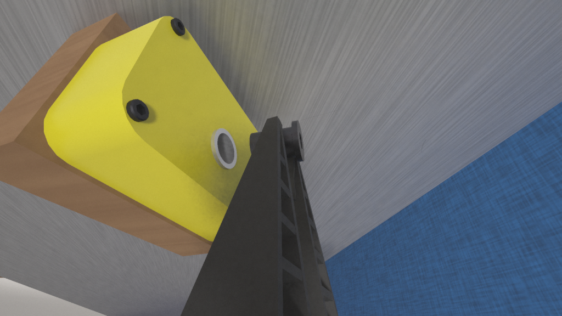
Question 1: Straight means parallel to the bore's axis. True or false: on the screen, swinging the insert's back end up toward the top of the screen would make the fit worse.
False

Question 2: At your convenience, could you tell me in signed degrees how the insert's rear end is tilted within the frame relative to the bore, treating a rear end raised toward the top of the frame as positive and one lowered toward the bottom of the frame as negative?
-5°

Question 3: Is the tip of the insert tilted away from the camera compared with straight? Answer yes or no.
no

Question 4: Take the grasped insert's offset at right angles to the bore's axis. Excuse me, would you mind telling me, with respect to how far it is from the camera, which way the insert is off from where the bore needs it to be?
Too far from the camera

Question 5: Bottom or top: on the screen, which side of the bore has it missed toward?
bottom

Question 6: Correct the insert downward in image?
No
